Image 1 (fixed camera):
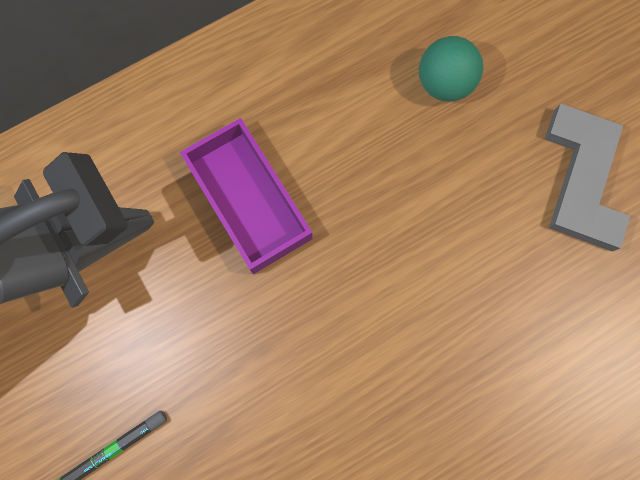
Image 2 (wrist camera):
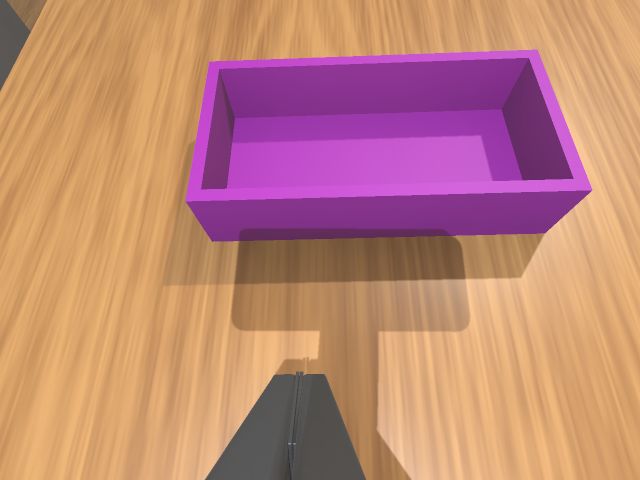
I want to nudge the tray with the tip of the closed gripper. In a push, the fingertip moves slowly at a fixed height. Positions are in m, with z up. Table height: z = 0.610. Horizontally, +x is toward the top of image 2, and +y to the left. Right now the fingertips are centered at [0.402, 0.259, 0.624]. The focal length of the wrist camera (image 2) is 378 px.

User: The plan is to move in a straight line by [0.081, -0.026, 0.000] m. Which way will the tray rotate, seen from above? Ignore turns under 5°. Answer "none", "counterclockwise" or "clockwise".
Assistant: none
